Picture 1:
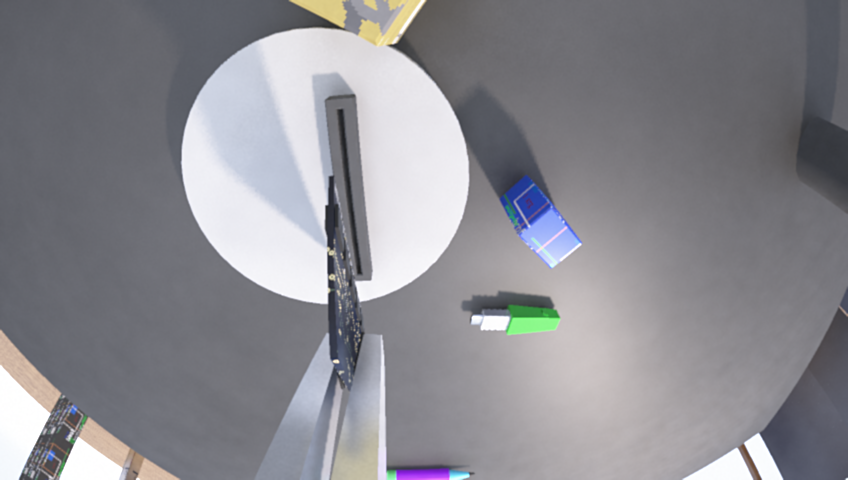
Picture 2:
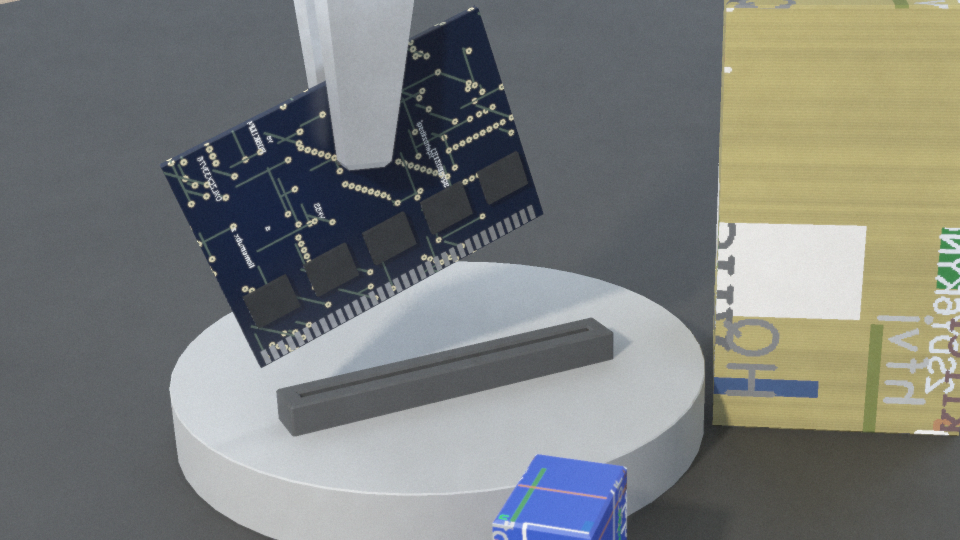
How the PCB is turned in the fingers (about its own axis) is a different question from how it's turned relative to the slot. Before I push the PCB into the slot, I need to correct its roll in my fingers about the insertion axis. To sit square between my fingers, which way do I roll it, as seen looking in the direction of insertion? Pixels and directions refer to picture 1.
Counterclockwise
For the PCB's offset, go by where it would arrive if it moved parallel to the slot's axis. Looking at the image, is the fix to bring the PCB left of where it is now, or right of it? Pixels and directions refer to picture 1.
The fix is to bring it left.
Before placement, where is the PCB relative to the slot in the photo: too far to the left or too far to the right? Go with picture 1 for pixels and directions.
It's too far to the right.
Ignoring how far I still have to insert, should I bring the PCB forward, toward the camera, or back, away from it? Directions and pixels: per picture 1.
I should bring it forward.
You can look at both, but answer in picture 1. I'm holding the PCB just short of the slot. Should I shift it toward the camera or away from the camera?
I should shift it toward the camera.
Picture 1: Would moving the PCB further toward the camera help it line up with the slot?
Yes
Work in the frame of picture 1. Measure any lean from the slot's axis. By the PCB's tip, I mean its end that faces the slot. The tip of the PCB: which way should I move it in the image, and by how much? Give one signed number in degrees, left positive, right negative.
-13°
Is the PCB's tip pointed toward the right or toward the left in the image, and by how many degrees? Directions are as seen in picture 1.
Toward the left, 13°
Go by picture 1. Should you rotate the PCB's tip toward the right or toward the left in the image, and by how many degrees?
Toward the right, 13°
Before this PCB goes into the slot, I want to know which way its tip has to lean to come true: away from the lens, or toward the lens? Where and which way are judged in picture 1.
Away from the lens
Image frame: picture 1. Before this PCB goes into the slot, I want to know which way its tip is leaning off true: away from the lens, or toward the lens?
Toward the lens
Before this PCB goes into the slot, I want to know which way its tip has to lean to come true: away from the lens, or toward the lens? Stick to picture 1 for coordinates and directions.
Away from the lens
